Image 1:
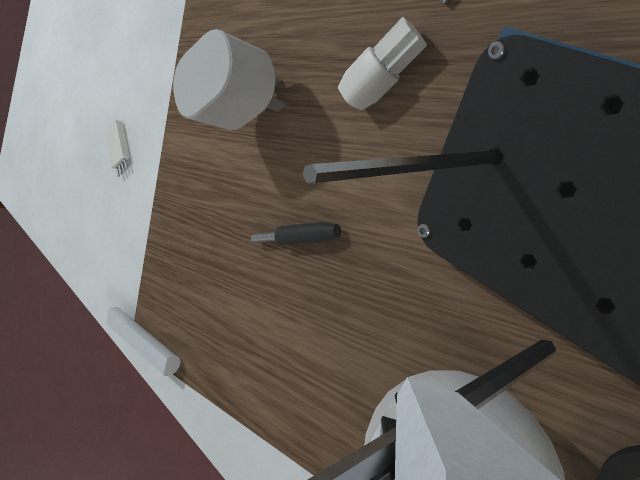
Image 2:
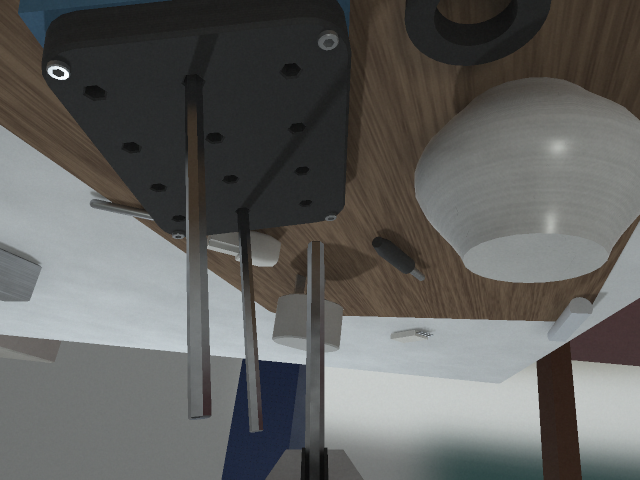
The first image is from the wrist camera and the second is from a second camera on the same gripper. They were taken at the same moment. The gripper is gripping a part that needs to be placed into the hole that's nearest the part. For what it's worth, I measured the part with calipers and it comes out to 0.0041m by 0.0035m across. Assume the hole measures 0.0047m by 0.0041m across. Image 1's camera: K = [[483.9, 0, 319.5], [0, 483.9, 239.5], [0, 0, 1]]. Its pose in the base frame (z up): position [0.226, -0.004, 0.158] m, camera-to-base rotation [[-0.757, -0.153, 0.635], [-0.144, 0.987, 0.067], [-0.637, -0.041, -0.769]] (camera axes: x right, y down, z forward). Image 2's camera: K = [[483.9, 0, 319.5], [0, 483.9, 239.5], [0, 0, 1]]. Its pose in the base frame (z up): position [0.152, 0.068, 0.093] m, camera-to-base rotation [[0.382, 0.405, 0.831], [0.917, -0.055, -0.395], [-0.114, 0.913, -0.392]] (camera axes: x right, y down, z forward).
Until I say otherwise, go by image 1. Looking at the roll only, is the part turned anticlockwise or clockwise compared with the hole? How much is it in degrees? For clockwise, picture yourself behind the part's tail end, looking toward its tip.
Clockwise, 2°

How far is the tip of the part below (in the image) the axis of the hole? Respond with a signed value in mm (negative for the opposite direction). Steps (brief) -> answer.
Tip at (546, 348), hole at (604, 306)
Gap along the axis ≈ 34.2 mm
Pushed straight in, it lands at (598, 307)
Its miss has a component of 2.3 px toward the bottom of the picture
Scale that way ≈ 3.65 px/mm
Offset = 2.3 / 3.65 = 0.6 mm
Answer: 0.6

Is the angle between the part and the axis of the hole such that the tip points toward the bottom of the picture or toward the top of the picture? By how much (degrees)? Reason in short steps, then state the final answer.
Tip at (546, 348)
50 mm back along its center line: (425, 427)
If it were straight, that would be at (409, 457)
The difference has a component of 35.5 px toward the top of the picture
At about 6.24 px/mm, that's 35.5 / 6.24 = 5.7 mm
Its tail end leans asin(5.7 / 50) = 7° that way, so its tip points toward the bottom of the picture
Answer: Down, 7°

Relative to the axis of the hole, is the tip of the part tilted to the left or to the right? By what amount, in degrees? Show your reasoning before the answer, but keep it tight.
Tip at (546, 348)
50 mm back along its center line: (425, 427)
If it were straight, that would be at (409, 457)
The difference has a component of 14.1 px to the right
At about 6.78 px/mm, that's 14.1 / 6.78 = 2.1 mm
Its tail end leans asin(2.1 / 50) = 2° that way, so its tip points to the left
Answer: Left, 2°
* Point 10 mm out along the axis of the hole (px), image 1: (591, 316)
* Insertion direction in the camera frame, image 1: [0.71, -0.16, 0.68]
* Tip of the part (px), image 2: (316, 243)
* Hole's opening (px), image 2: (297, 128)
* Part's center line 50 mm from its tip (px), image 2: (314, 464)
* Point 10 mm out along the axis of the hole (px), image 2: (301, 159)
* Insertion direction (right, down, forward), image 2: [-0.12, -0.91, 0.40]
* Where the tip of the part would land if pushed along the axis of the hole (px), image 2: (301, 130)

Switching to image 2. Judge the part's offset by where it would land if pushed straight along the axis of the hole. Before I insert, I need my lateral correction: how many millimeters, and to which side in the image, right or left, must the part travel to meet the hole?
1.1 mm, left
